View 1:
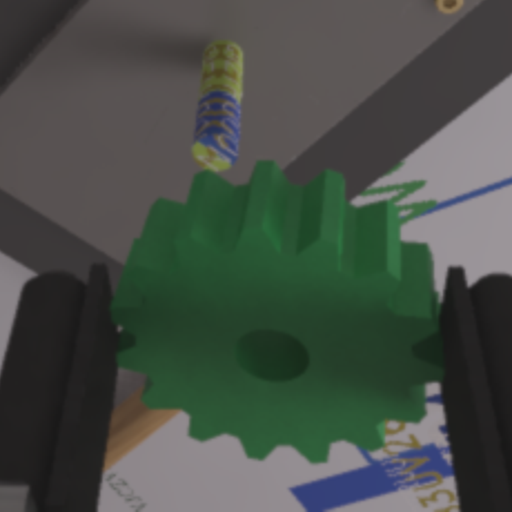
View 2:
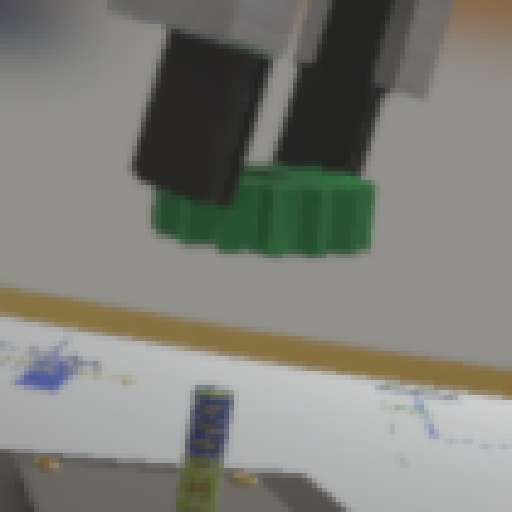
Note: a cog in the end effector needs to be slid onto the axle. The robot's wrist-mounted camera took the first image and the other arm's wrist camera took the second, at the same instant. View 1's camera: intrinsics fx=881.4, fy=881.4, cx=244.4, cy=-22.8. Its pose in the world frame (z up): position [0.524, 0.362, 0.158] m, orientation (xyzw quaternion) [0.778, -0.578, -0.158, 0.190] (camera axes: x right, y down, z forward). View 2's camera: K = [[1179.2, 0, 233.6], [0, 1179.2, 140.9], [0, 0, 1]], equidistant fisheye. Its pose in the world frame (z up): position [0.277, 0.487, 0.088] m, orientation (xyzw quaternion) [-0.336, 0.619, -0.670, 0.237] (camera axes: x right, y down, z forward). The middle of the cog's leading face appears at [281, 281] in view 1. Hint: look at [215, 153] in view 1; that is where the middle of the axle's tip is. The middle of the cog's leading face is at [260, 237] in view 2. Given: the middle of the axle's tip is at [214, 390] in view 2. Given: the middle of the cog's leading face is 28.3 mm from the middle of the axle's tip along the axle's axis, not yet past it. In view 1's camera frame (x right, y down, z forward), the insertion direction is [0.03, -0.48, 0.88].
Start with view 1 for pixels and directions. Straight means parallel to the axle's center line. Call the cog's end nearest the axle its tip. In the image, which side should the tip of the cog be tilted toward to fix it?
Left
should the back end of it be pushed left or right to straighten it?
right
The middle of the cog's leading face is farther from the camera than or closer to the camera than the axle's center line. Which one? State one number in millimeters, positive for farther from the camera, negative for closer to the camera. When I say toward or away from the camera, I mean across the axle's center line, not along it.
-2
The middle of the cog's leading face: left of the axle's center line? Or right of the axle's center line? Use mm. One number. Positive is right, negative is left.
+11
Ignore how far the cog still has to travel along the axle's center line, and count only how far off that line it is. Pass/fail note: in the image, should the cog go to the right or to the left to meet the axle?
To the left
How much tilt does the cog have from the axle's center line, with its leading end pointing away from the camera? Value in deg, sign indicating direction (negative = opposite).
+1
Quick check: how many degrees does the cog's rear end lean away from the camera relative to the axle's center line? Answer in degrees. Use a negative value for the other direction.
-1
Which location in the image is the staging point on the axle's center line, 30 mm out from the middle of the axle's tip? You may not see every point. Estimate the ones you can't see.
[202, 298]
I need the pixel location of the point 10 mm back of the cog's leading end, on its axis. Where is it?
[273, 343]
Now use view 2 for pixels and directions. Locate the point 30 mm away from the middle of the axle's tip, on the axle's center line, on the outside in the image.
[240, 228]
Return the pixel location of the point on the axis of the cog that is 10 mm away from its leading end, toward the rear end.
[265, 184]
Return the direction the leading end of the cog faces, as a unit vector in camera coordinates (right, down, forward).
[-0.09, 0.99, 0.09]
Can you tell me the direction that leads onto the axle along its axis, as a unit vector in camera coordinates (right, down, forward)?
[-0.16, 0.99, -0.01]
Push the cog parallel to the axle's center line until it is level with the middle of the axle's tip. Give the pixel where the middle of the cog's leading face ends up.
[237, 383]
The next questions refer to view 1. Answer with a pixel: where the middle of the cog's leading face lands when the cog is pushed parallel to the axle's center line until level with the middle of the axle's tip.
[280, 146]
